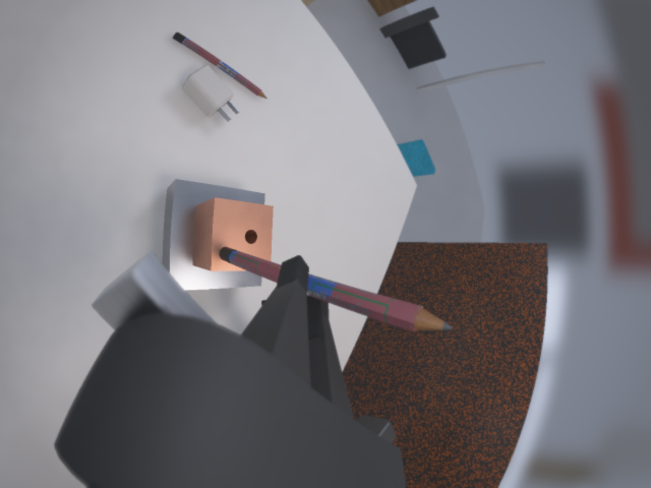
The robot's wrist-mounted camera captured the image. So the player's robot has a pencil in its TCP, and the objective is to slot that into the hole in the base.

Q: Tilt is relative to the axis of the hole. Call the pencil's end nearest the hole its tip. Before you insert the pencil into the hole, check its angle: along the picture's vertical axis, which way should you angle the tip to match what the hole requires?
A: Down

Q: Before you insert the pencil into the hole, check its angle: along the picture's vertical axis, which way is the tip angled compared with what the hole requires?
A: Up

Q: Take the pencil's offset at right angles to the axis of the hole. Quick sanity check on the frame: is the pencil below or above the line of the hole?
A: Below

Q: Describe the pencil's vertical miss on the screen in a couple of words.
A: Too far down

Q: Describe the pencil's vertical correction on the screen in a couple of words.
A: Move it up

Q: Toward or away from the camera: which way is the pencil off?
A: Toward the camera

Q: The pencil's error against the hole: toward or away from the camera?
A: Toward

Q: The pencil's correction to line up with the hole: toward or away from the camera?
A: Away

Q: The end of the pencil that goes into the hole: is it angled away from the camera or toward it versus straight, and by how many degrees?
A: Toward the camera, 6°

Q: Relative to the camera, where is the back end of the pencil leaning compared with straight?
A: Away from the camera

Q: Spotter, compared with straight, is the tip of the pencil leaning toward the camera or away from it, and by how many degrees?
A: Toward the camera, 6°
